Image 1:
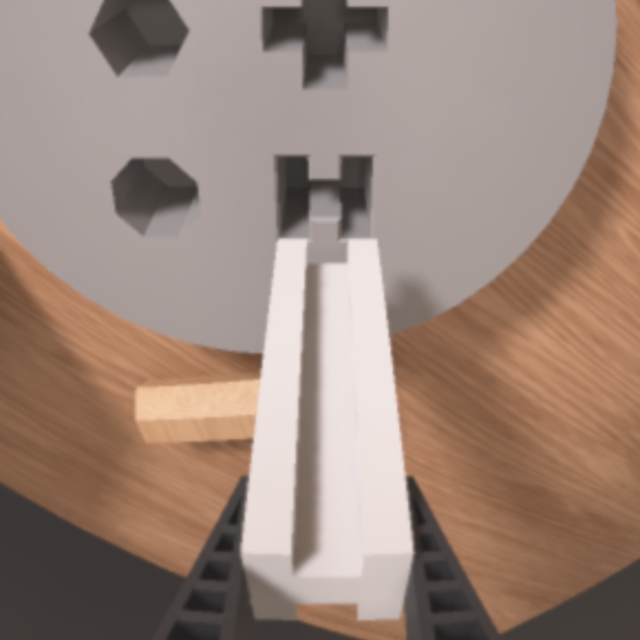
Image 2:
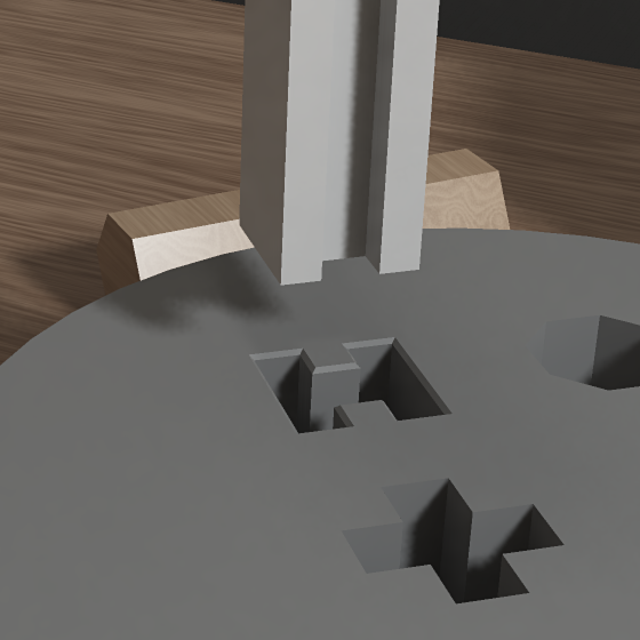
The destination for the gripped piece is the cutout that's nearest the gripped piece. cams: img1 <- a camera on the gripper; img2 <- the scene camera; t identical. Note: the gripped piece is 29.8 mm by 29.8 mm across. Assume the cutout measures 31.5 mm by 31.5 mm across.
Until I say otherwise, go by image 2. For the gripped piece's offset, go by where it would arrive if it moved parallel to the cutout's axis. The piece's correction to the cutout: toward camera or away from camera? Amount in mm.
Toward camera, 13.8 mm.
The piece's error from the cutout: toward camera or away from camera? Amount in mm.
Away from camera, 13.8 mm.
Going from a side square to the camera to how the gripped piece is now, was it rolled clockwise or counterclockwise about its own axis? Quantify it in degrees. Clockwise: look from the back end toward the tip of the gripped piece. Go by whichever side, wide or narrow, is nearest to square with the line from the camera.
20° counterclockwise
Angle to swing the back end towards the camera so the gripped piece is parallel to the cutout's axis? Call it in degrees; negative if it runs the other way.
1
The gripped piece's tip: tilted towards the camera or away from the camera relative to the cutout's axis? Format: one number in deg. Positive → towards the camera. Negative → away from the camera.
1
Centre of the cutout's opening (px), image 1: [325, 200]
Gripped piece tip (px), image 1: [327, 279]
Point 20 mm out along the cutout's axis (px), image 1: [324, 230]
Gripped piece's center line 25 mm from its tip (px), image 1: [327, 331]
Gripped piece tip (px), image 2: [327, 246]
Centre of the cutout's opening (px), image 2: [347, 383]
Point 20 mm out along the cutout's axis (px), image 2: [352, 299]
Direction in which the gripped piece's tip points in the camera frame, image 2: [0.01, 0.88, 0.47]
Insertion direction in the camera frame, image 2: [0.01, 0.88, 0.48]
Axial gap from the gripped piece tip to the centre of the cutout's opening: 25.1 mm
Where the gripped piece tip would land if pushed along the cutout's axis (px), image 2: [321, 350]
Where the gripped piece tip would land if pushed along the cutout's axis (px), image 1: [327, 238]
